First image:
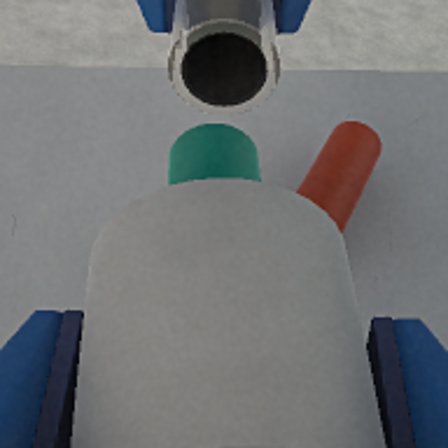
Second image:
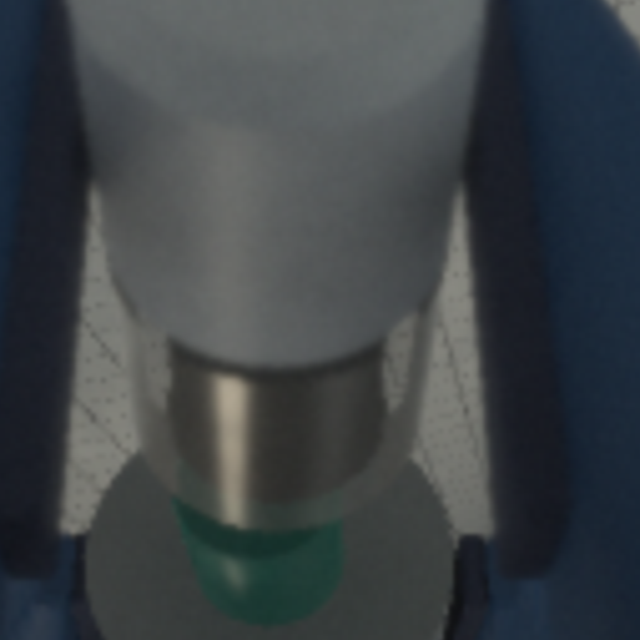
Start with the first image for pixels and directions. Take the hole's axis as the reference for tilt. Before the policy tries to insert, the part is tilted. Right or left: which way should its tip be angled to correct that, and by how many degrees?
Right, 2 degrees

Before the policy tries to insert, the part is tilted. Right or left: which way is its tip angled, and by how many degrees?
Left, 2 degrees

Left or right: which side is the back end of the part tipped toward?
Right

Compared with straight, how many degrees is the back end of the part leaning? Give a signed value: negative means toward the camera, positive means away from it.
+4°

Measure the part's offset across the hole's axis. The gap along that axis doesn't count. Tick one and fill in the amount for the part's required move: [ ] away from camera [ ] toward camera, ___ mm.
Toward camera, 2 mm

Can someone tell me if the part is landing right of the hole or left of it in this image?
It's landing left of it.

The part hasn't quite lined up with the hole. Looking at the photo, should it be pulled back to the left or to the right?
It should be pulled back to the right.
